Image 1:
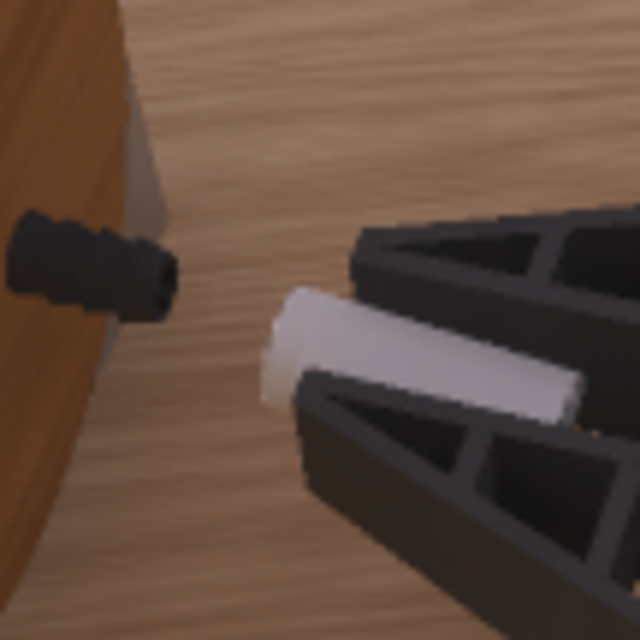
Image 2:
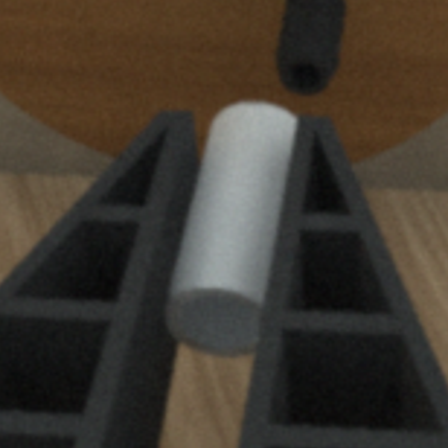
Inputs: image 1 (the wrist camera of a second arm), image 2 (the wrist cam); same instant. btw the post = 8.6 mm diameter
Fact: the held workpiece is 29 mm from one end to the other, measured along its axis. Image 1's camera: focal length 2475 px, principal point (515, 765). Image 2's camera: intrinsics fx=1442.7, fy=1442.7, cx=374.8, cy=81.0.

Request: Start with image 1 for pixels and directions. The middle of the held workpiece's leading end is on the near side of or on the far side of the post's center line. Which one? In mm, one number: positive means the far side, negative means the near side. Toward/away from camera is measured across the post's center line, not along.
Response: -3.4
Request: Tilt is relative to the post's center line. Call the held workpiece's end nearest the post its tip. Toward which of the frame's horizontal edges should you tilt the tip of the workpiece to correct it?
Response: Toward the bottom edge
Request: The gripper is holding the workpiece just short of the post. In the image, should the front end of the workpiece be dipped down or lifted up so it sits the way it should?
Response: down
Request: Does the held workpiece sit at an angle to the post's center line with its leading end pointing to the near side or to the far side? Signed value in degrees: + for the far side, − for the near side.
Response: -2
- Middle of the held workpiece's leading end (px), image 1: (282, 346)
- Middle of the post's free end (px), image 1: (166, 288)
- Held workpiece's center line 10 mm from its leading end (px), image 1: (379, 377)
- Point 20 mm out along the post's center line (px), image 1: (357, 338)
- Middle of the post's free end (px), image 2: (304, 76)
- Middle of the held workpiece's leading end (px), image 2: (259, 136)
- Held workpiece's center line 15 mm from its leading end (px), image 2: (239, 228)
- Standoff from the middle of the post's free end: 13.9 mm
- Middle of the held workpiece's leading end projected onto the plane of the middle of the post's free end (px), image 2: (273, 65)
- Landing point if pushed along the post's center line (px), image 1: (148, 311)
